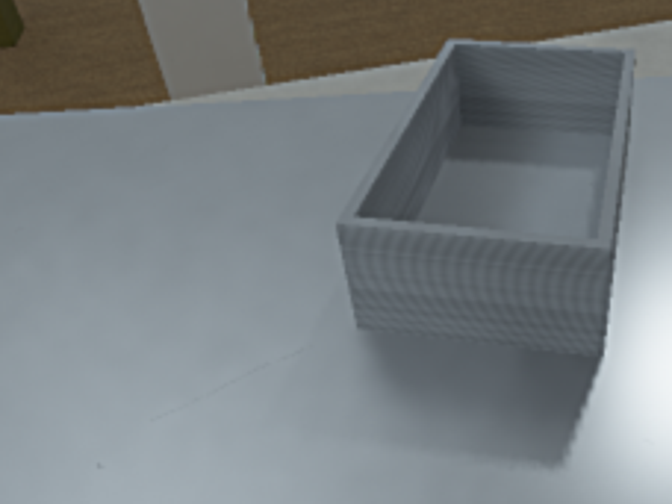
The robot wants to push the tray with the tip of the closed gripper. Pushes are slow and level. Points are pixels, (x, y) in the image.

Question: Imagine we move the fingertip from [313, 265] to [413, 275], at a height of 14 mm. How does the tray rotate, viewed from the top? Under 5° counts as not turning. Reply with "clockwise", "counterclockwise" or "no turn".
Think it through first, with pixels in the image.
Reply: In the image, it goes mostly right.
The center of mass is at [513, 184].
The push's line passes below the center of mass.
Pushing right, below the center of mass, turns it counterclockwise.
Answer: counterclockwise
